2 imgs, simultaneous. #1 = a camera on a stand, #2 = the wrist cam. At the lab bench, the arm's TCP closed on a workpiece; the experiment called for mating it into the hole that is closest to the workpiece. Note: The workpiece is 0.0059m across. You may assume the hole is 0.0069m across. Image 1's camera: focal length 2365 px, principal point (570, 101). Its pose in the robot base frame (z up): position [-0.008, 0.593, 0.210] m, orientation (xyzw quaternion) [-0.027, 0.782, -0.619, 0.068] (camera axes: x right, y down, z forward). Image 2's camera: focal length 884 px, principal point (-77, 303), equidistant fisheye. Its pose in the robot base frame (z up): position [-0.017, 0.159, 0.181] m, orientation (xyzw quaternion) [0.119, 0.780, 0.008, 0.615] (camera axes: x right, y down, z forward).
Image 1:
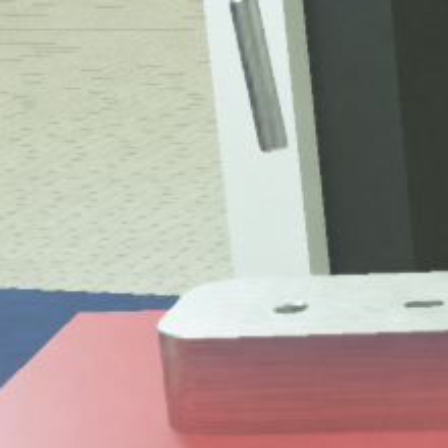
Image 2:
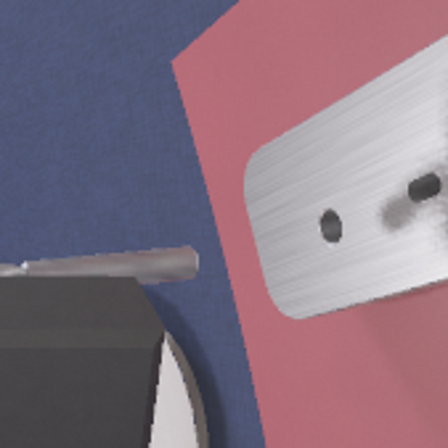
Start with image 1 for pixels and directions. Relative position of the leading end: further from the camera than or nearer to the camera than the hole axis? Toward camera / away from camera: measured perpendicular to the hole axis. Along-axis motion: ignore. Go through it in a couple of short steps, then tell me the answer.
Image 1: leading end at (274, 150), hole at (291, 308)
Image 2: leading end at (193, 262), hole at (329, 227)
Let g be the gap along the axis, d the offset away from image 1's camera, and s the offset to the right in image 1
s ≈ 0.1 mm
In image 1 it looks 32.1 mm out along the axis: 0.95 g + 0.3 d = 32.1
In image 2 it looks 2.4 mm across the axis (down is positive): -0.91 d - 0.41 s = 2.4
Solving: g = 34.6 mm, d = -2.7 mm
=> nearer
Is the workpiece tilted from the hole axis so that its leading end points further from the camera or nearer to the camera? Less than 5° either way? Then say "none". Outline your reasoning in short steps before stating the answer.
Leading end at (274, 150)
20 mm back along its center line: (254, 53)
If it were straight, that would be at (264, 53)
The difference has a component of 2.2 px further from the camera
At about 0.96 px/mm, that's 2.2 / 0.96 = 2.3 mm
Its tail end leans asin(2.3 / 20) = 7° that way, so its leading end points nearer to the camera
=> nearer
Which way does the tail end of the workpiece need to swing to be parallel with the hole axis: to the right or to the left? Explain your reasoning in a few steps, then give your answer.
Leading end at (274, 150)
20 mm back along its center line: (254, 53)
If it were straight, that would be at (264, 53)
The difference has a component of 10.3 px to the left
At about 5.01 px/mm, that's 10.3 / 5.01 = 2.1 mm
Its tail end leans asin(2.1 / 20) = 6° that way, so its leading end points to the right
=> right
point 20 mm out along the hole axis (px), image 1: (281, 215)
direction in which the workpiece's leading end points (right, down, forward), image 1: [0.19, 0.97, 0.13]
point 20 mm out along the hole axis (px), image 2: (251, 239)
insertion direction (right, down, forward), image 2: [0.96, -0.16, 0.24]
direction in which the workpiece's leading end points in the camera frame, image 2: [0.99, -0.10, 0.11]
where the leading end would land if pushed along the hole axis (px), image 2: (335, 238)
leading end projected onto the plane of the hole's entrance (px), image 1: (291, 312)
